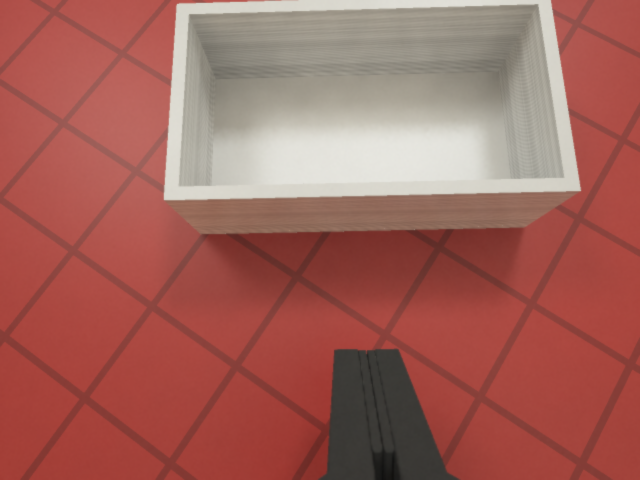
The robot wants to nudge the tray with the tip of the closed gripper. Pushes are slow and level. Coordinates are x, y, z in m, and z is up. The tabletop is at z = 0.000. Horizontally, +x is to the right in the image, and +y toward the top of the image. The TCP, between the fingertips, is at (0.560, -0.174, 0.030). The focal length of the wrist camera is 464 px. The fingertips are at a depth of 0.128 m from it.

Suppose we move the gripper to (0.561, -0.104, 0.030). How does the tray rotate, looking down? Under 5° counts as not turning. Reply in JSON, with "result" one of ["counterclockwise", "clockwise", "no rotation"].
{"result": "no rotation"}

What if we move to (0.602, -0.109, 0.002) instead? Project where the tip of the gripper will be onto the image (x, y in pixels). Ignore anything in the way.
(471, 190)

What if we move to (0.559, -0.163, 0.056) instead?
(373, 338)
